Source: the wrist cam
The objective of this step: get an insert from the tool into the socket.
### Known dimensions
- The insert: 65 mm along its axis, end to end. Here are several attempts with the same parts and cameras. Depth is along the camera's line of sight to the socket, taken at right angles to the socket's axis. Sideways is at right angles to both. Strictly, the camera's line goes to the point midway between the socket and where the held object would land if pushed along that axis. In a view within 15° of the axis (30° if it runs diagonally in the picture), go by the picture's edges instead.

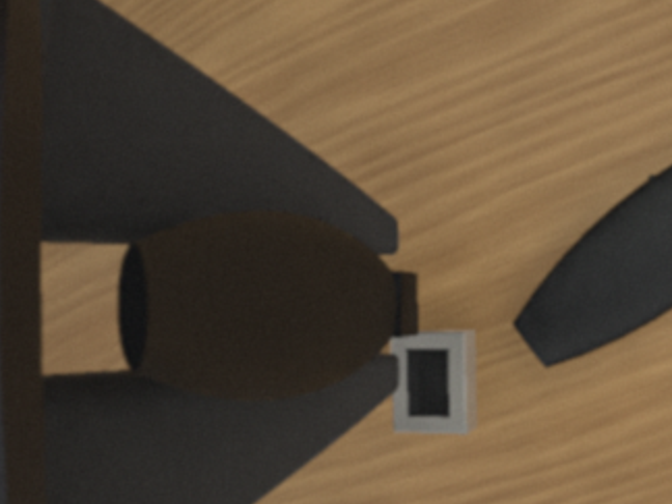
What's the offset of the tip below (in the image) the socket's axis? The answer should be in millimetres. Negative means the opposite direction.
-13.6
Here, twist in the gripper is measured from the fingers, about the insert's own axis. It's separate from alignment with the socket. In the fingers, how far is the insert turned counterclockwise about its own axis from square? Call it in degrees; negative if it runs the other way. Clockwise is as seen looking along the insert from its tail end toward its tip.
0
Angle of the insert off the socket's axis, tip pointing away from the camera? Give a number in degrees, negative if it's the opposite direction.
0
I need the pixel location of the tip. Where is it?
[402, 304]
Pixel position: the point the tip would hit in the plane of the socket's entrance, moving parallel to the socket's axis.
[424, 304]

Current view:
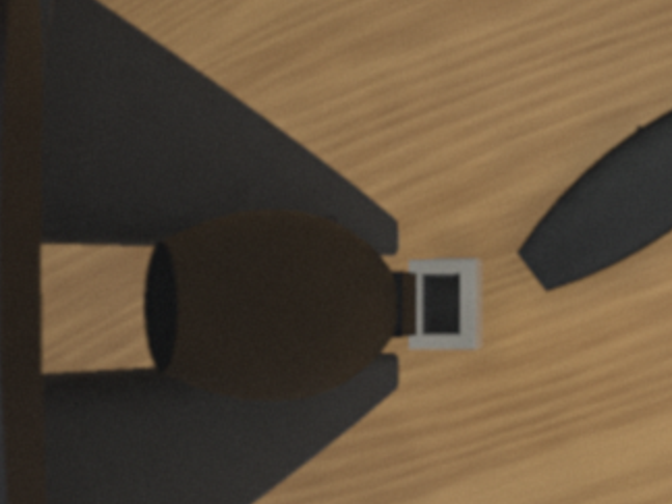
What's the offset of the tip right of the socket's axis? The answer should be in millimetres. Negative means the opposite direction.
0.0
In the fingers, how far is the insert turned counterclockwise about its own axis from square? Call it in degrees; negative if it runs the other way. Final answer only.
0
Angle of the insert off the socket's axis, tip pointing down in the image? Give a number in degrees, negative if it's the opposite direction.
0
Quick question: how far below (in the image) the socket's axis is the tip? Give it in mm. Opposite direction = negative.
0.0
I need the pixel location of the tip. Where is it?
[400, 304]
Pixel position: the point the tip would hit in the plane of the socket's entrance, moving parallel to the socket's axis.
[441, 304]

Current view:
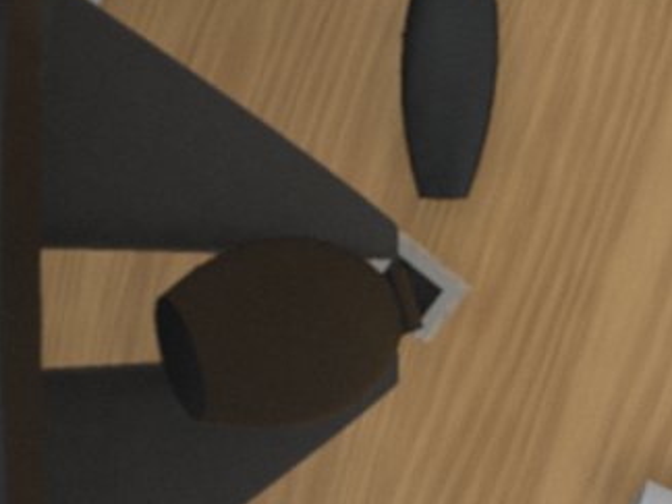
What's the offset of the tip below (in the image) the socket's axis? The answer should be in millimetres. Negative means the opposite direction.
2.7
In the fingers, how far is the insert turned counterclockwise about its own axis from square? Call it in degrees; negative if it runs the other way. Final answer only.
17
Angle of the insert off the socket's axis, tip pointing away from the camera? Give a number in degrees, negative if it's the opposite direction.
2
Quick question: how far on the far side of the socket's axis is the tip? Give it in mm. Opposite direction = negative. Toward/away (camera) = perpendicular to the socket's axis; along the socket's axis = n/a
-5.7
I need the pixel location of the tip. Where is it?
[399, 303]
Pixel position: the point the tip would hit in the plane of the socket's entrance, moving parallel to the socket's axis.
[437, 299]

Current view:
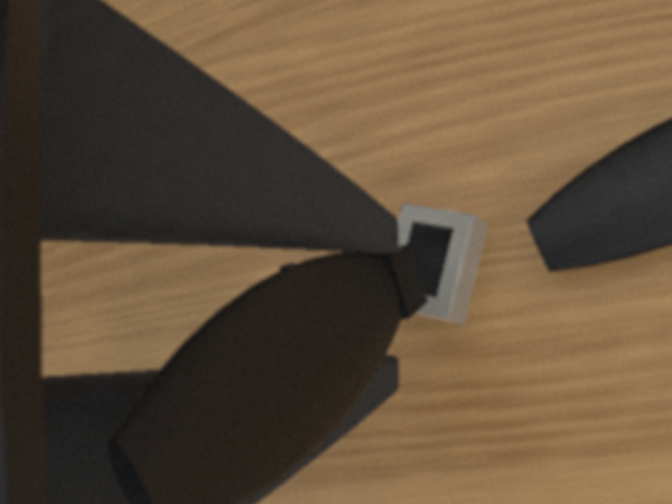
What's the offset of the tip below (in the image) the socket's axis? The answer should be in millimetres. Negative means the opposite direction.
3.9
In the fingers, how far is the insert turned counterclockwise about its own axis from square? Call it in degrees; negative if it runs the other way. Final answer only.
11
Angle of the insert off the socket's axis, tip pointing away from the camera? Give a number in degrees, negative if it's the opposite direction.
14
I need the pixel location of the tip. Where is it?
[404, 275]
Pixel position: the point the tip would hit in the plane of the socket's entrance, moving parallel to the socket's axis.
[418, 282]

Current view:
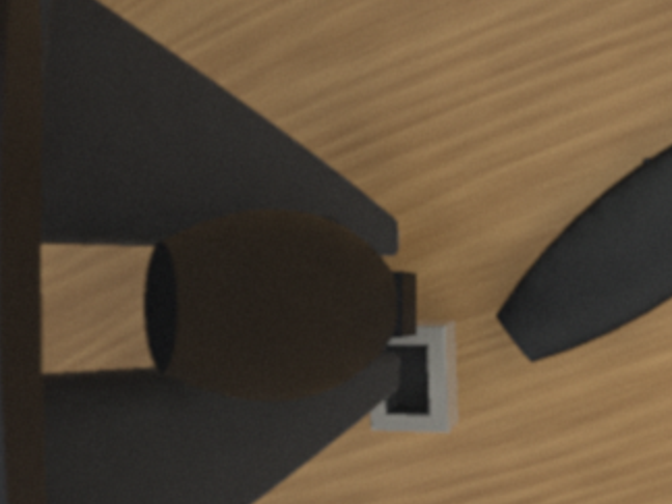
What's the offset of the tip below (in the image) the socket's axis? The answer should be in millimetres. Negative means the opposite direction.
-11.2
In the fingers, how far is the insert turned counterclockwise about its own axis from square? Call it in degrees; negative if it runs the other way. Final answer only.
0
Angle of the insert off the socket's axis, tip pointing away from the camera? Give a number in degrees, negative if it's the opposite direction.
3
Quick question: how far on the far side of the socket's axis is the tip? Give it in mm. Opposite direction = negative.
-5.9
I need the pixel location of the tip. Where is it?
[400, 304]
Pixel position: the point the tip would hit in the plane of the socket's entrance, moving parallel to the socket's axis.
[404, 302]

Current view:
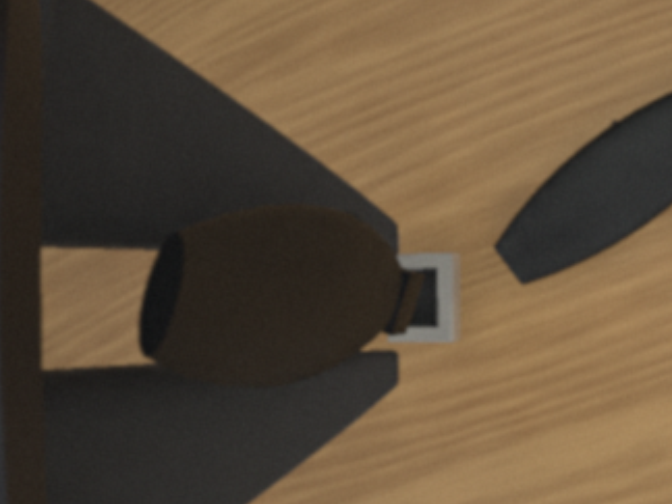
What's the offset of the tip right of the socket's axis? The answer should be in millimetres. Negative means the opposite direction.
4.9
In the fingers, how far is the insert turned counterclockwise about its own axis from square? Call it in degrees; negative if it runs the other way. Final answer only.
-19
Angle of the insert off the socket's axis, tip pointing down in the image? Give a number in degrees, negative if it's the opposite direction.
2
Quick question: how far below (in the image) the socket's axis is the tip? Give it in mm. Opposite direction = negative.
-0.7
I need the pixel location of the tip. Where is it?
[400, 298]
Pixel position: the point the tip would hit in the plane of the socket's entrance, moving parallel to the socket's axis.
[443, 294]

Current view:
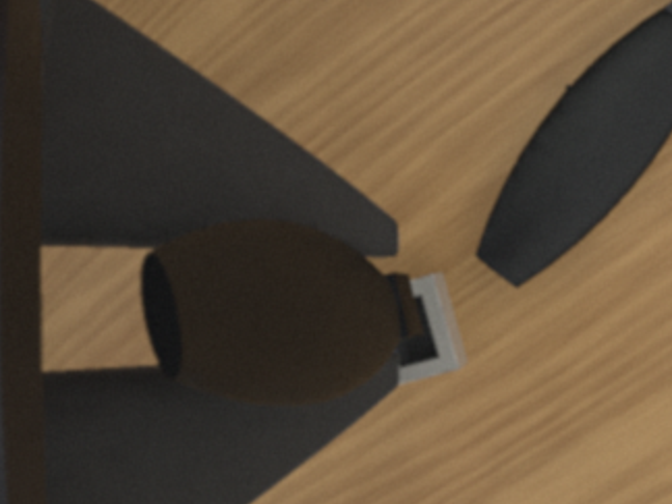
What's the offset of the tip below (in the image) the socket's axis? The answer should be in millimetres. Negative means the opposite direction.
-4.3
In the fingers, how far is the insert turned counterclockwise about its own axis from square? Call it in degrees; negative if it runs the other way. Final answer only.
14
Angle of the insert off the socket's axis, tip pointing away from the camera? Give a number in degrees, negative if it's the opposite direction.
2
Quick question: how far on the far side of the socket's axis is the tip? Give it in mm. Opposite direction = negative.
-4.8
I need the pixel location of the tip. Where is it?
[400, 308]
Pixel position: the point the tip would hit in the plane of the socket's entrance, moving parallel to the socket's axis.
[426, 300]

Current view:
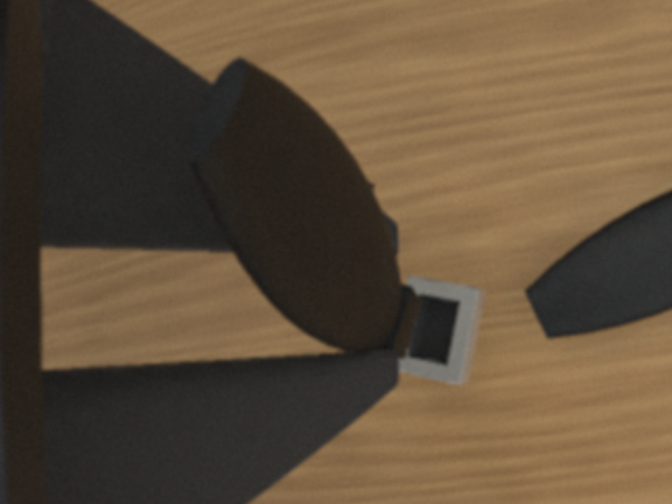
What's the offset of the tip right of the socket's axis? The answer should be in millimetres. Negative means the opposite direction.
-1.7
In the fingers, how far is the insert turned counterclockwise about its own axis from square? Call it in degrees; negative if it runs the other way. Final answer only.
-14
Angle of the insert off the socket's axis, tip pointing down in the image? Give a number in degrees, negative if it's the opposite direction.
13
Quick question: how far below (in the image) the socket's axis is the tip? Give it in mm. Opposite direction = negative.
0.3
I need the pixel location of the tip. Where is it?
[397, 327]
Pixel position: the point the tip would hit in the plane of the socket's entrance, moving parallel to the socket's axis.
[424, 331]
